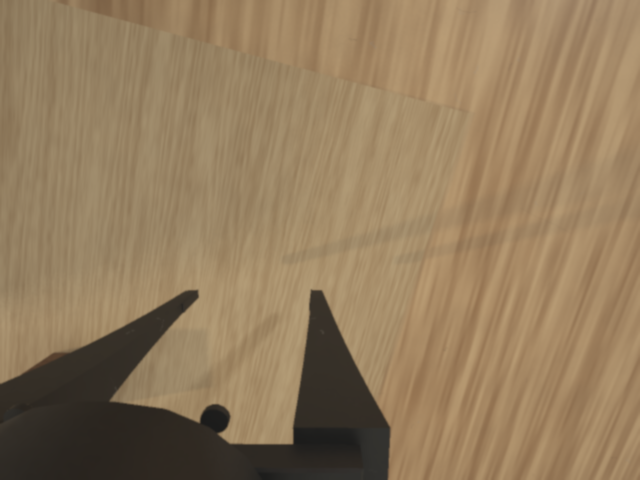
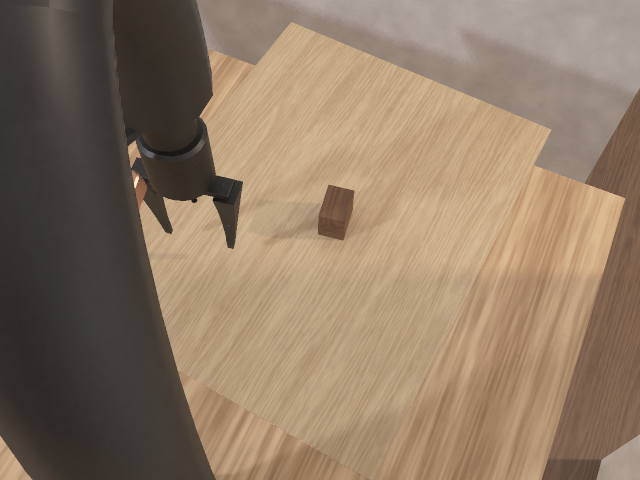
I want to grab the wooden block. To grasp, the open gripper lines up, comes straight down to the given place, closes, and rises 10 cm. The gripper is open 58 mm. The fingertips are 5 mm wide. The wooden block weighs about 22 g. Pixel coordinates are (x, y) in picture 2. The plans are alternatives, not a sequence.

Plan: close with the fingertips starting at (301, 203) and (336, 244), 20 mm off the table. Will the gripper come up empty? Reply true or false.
true

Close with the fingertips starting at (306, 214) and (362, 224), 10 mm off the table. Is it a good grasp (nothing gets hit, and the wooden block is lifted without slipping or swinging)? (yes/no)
yes

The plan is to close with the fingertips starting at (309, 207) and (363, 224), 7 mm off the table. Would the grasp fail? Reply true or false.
false

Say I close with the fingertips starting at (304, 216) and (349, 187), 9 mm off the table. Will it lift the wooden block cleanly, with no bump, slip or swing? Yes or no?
No

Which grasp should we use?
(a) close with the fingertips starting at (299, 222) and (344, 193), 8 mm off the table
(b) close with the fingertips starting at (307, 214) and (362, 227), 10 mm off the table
(b)

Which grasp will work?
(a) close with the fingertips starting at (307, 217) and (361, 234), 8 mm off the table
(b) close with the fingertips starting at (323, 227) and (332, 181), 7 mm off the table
(a)

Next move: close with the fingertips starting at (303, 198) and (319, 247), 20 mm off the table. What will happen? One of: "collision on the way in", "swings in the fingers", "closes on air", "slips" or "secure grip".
closes on air

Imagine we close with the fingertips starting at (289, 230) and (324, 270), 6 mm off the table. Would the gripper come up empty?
Yes.

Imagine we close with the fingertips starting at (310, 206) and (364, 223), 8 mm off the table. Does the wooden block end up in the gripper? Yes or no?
Yes

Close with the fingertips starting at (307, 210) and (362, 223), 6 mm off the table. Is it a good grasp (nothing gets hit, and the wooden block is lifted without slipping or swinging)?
Yes
